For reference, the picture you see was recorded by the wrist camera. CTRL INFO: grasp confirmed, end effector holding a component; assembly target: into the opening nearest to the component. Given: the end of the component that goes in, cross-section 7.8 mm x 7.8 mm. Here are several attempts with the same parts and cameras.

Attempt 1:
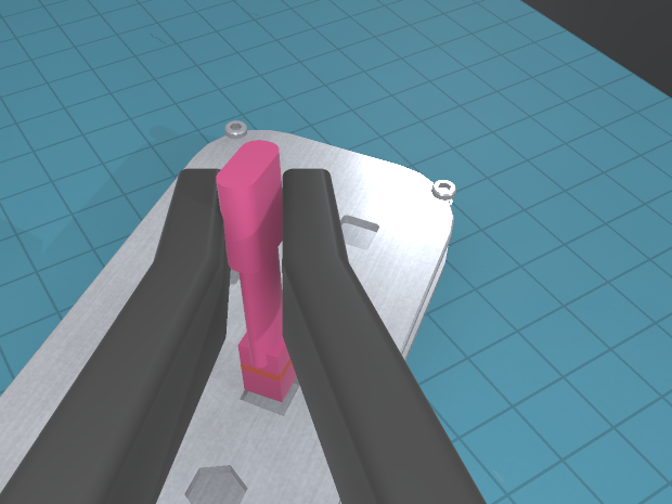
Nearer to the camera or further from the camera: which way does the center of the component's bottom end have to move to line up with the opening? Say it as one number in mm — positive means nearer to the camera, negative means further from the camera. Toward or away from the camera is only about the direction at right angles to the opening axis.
0.4
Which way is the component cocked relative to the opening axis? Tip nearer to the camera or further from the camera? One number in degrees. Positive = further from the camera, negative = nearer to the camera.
-5
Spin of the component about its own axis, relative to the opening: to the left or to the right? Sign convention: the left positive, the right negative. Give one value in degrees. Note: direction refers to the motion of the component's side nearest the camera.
1
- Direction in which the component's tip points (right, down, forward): [0.06, 0.76, 0.65]

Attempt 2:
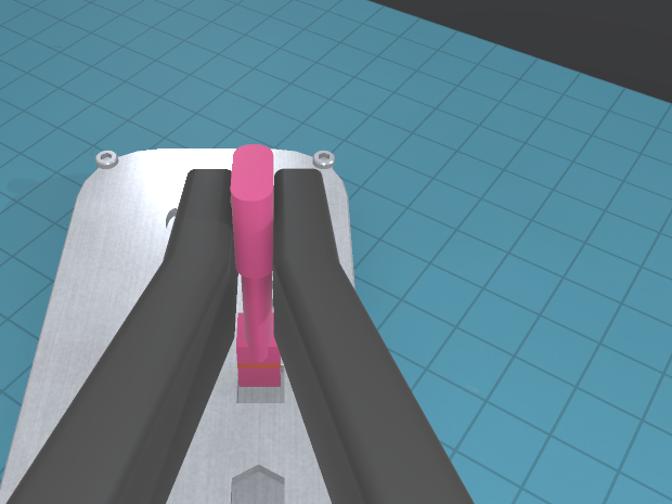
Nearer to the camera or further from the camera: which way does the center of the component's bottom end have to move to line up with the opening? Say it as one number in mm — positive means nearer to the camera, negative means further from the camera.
0.0
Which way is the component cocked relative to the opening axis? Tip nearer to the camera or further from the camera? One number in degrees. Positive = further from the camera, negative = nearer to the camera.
0
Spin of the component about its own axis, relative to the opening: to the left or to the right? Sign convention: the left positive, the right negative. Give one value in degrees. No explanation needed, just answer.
0
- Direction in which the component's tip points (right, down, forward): [0.00, 0.70, 0.71]

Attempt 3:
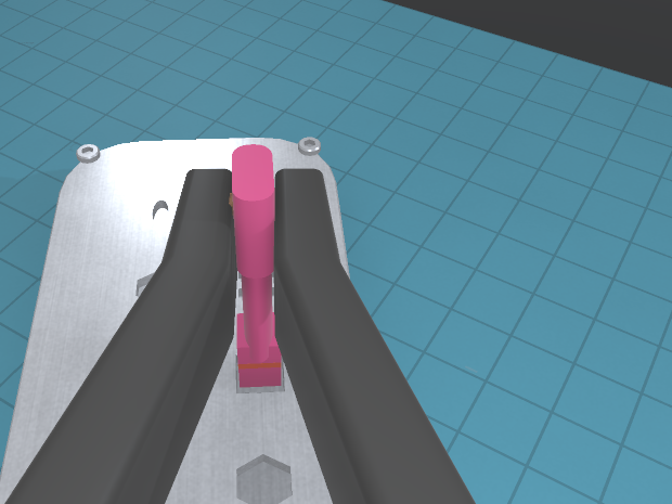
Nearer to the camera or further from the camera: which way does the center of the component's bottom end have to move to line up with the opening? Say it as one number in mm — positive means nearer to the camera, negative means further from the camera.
0.2
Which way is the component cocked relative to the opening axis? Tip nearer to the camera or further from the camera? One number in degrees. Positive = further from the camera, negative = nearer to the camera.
0
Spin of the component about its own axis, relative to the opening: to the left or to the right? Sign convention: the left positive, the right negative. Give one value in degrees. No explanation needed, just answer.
0
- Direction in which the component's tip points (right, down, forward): [0.00, 0.70, 0.71]

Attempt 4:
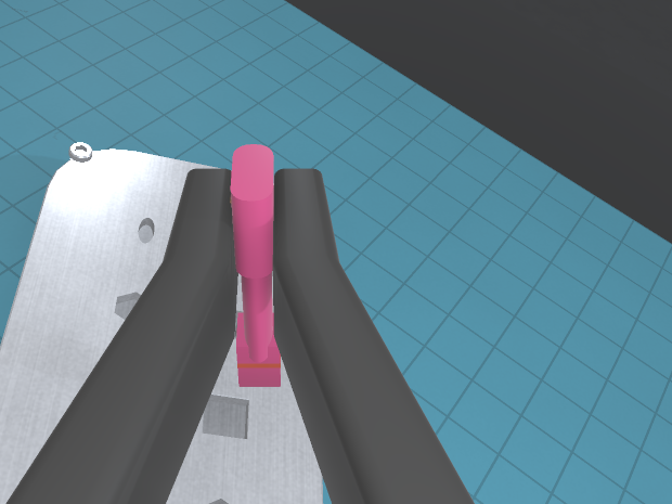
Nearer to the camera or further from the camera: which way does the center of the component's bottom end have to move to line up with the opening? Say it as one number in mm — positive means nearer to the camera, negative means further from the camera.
3.9
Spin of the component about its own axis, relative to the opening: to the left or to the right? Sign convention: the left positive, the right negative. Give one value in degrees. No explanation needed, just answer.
0
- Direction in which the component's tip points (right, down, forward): [0.00, 0.70, 0.71]

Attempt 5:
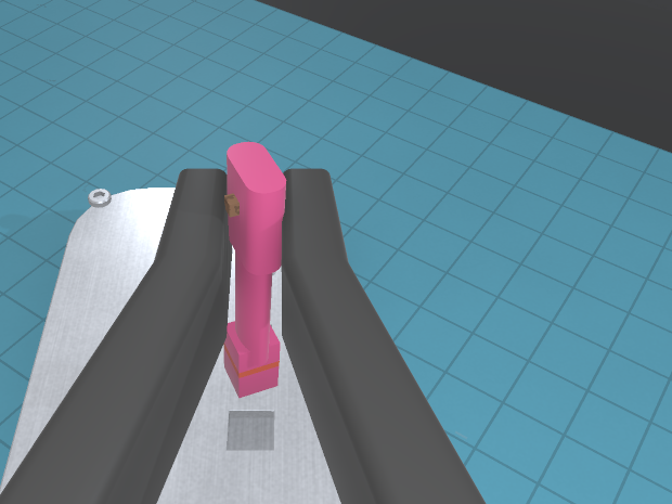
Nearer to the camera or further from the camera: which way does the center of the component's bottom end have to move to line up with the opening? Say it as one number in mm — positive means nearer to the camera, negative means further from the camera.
4.2
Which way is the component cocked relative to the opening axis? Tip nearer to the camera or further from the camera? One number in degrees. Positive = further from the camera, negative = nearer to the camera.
-2
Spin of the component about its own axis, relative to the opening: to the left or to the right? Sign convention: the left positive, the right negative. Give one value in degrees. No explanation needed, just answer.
-23
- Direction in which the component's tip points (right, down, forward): [-0.05, 0.74, 0.67]

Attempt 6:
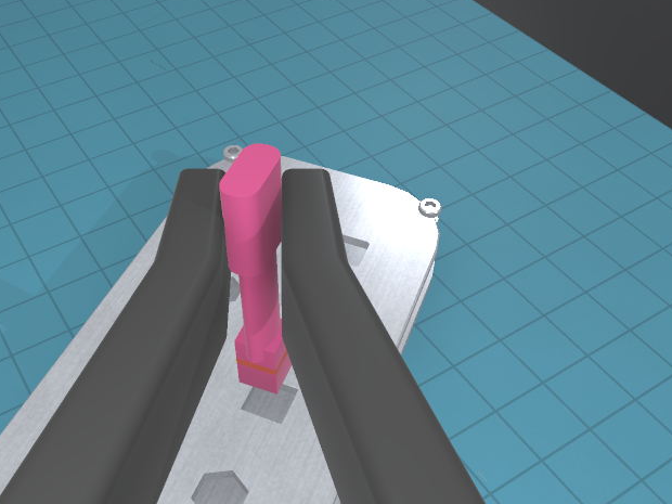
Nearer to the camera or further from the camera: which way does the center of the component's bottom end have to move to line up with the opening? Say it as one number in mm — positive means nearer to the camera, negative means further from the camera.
-2.7
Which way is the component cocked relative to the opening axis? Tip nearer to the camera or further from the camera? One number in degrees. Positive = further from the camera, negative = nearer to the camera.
-1
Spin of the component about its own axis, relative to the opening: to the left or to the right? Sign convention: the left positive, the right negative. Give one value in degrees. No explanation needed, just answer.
-1
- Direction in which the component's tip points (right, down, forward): [0.03, 0.72, 0.70]

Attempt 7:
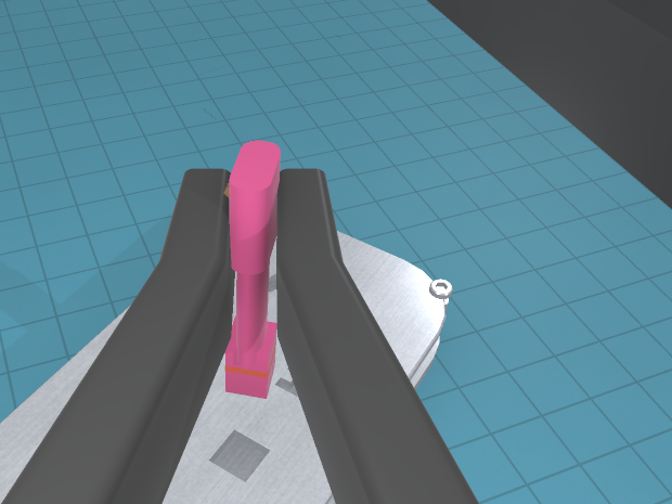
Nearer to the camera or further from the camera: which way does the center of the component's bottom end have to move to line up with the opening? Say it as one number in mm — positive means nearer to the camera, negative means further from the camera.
2.5
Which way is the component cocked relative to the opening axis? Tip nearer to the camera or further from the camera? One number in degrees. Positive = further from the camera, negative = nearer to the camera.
0
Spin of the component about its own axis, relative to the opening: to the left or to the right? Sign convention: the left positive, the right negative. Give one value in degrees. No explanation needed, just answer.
-22
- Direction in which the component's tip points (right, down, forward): [-0.05, 0.75, 0.66]
